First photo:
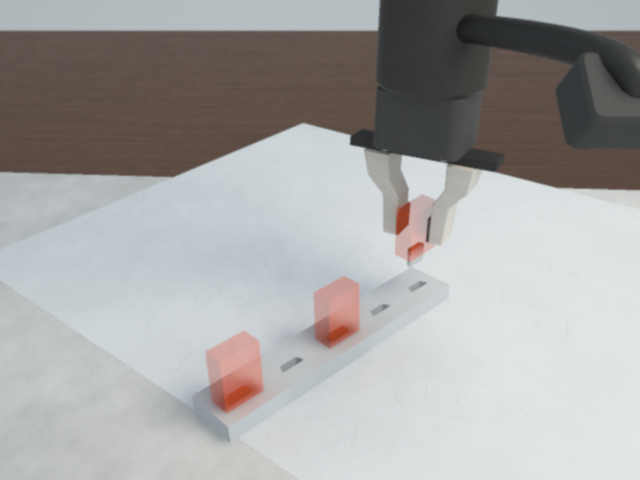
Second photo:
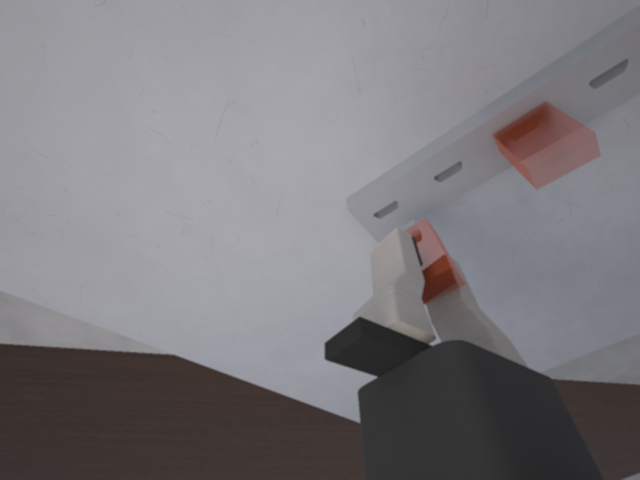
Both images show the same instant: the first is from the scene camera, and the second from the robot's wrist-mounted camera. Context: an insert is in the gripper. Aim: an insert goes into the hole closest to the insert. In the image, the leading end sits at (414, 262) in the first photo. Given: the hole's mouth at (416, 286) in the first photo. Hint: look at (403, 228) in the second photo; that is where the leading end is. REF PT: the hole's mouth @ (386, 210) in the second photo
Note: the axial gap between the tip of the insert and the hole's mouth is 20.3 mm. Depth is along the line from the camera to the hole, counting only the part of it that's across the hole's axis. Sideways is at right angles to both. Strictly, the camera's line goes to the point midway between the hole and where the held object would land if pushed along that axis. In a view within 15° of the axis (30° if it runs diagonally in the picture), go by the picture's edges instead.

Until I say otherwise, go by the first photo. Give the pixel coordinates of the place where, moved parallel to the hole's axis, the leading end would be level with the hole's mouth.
(412, 289)

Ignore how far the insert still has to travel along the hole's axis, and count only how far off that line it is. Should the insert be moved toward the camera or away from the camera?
away from the camera

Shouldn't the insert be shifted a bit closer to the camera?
No

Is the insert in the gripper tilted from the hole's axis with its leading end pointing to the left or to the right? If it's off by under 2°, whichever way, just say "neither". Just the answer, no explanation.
neither

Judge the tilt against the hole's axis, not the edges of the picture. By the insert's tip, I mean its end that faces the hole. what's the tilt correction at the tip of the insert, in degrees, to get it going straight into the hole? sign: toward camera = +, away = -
+4°

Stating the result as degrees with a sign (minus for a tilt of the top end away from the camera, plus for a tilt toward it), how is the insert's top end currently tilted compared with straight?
+4°

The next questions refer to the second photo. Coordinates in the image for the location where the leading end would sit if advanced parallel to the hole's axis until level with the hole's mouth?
(394, 204)

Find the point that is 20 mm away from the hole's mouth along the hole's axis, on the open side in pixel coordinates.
(395, 234)

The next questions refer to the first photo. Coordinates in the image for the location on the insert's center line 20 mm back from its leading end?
(415, 235)

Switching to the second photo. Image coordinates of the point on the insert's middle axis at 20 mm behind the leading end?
(415, 255)

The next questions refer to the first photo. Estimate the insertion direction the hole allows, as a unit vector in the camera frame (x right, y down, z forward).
[0.03, 0.87, 0.49]

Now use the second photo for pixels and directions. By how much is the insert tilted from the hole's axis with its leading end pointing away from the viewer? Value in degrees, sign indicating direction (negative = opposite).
3

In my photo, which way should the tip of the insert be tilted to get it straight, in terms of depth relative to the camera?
Toward the camera
